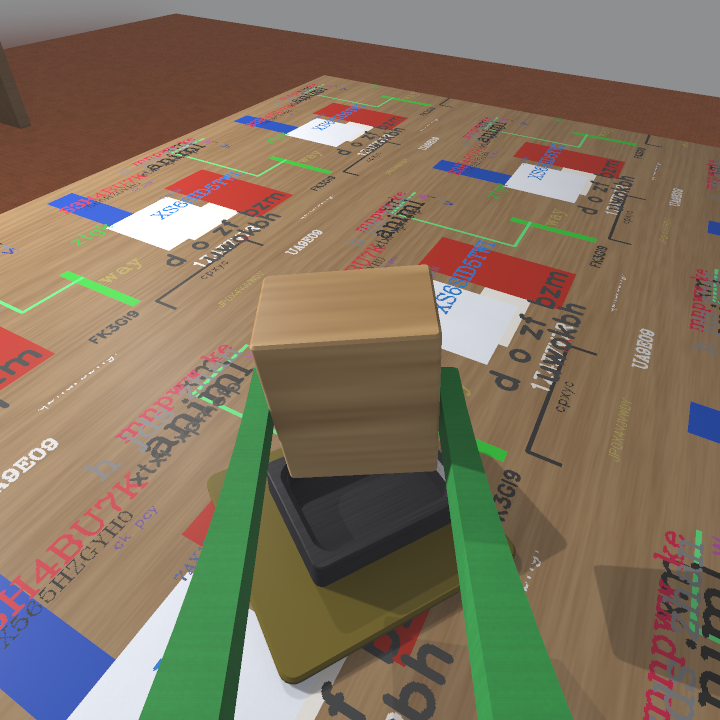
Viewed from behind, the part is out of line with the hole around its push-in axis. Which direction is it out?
Clockwise
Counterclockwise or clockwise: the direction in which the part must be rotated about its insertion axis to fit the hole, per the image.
counterclockwise
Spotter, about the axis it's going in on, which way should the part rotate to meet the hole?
Counterclockwise
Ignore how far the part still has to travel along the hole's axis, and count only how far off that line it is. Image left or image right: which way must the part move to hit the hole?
Image right
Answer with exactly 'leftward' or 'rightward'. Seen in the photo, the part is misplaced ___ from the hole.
leftward
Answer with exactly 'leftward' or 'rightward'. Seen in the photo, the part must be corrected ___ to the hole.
rightward
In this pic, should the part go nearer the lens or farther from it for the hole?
Farther
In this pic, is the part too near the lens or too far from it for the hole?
Too near
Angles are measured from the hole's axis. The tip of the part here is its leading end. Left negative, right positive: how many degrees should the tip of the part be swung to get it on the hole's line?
-6°
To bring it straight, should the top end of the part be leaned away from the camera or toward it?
Lean it 3 degrees away from the camera.
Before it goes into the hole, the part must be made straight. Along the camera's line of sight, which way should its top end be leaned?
Away from the camera
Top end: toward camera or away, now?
toward
